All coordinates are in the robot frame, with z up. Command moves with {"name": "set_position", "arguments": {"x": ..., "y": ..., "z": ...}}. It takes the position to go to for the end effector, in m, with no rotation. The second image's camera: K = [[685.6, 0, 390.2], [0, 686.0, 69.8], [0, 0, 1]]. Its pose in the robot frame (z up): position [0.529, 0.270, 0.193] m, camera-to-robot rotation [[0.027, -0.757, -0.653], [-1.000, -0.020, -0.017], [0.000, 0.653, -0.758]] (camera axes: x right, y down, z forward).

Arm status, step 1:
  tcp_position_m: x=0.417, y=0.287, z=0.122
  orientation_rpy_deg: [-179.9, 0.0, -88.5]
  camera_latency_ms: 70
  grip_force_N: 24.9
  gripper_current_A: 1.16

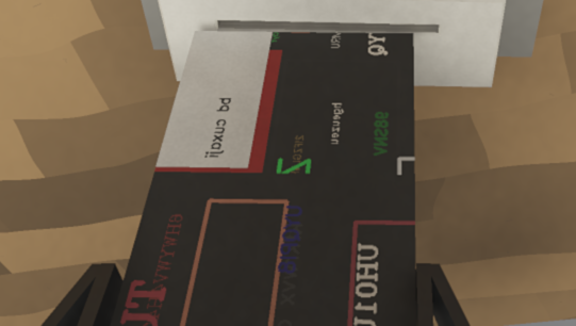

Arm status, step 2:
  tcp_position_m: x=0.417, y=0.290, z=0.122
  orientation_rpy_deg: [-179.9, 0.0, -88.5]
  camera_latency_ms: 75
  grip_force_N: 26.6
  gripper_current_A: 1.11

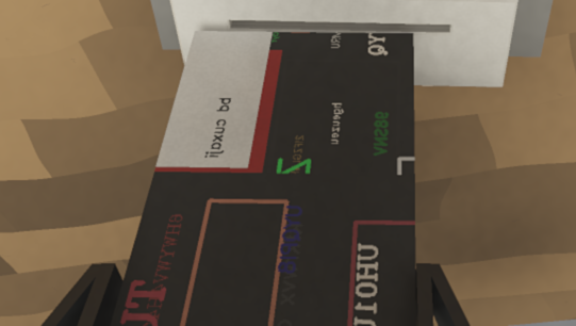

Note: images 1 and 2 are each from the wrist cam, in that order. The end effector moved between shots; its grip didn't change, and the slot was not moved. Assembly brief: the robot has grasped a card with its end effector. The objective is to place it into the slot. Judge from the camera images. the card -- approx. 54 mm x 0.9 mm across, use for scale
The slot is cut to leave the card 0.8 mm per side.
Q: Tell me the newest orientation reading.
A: [-179.9, 0.0, -88.5]
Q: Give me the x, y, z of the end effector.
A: x=0.417, y=0.290, z=0.122
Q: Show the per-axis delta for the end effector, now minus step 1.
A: x=0.000, y=0.003, z=0.000
